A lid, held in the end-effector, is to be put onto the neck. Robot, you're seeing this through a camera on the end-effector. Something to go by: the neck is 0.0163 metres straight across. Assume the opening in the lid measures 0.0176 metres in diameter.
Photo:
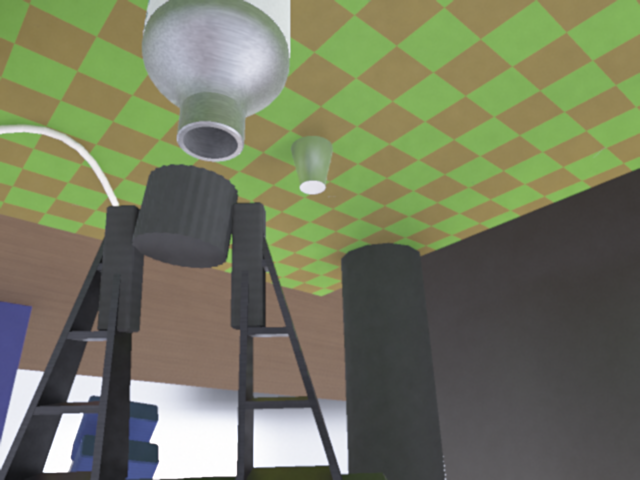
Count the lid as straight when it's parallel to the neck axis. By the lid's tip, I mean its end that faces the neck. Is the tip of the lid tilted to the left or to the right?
The tip is tilted to the right.

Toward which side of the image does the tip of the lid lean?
Right

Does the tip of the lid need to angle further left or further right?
Further left

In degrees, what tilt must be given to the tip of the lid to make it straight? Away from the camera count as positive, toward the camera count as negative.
+3.4°

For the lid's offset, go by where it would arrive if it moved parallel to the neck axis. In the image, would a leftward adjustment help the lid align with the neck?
No

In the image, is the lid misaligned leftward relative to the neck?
Yes

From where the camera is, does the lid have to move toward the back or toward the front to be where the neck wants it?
front

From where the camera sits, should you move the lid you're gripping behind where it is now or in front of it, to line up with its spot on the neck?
In front
